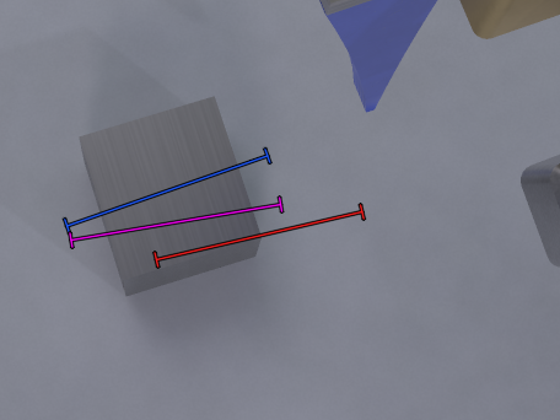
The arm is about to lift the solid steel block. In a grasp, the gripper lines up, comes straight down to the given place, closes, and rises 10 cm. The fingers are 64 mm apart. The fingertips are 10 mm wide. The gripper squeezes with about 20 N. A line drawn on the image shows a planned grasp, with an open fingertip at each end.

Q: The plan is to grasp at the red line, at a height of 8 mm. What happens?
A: A finger hits the solid steel block on the way in.
